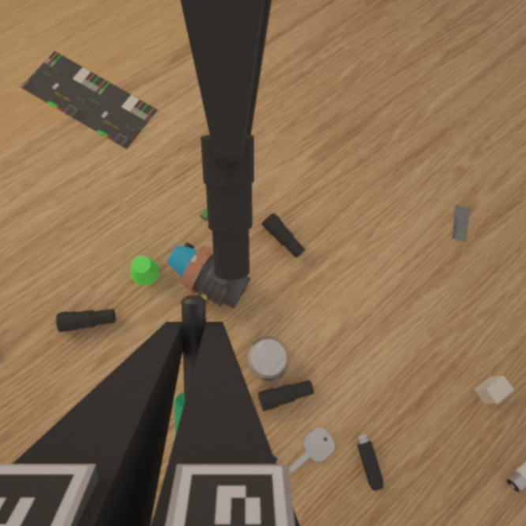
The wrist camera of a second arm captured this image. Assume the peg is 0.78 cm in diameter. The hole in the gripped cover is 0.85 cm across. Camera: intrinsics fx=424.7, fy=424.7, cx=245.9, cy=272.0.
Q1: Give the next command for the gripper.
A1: Tilt the gripped cover's back end 2 degrees to the right and 13 degrees further from the camera, pivoting on its leading end. Shift the gripped cover 13.5 mm to the left and 29.0 mm nearer to the camera. Then push it straight on.
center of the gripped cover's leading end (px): (232, 272)
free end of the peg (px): (193, 297)
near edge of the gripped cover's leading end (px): (232, 280)
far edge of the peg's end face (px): (193, 294)
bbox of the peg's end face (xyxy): [184, 294, 202, 299]
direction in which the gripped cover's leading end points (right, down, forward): [0.02, 0.91, 0.42]
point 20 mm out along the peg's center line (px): (191, 234)
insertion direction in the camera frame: [0.00, 0.98, 0.21]
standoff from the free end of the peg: 1.6 mm
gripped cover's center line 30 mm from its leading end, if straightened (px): (231, 193)
